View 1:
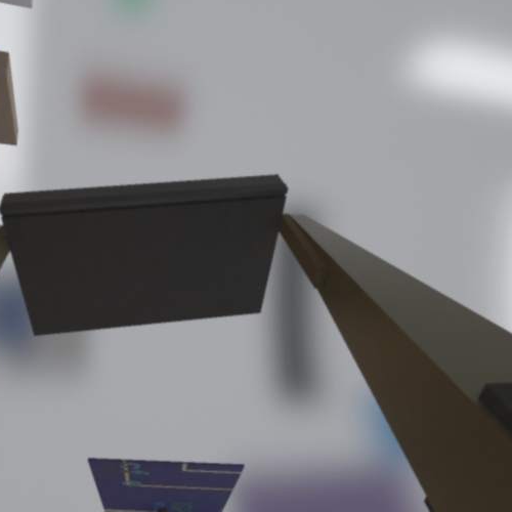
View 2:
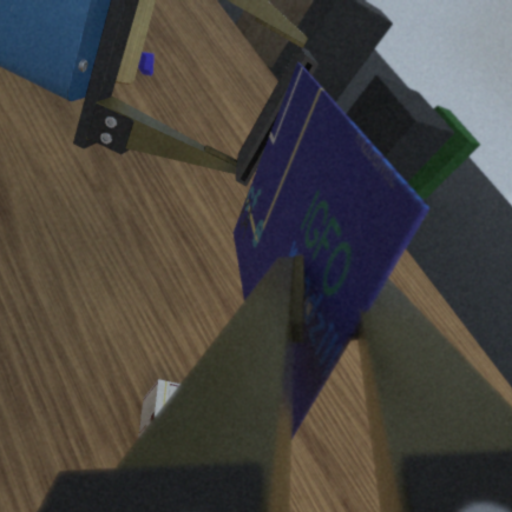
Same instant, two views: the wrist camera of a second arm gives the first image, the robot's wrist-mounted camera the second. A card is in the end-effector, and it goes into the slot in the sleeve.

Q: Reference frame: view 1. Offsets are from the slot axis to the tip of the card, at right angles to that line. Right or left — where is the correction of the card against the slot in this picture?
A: Left
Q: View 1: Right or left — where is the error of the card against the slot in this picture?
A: Right
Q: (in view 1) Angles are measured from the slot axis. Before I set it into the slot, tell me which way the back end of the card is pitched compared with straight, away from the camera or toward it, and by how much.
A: Away from the camera by 7°
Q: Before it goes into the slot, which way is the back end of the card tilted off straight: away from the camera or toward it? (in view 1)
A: The back end is tilted 7° away from the camera.
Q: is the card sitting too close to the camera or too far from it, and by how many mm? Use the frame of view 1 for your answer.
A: too close to the camera, 8 mm
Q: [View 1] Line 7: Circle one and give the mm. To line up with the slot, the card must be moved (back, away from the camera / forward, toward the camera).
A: Back, away from the camera, 8 mm
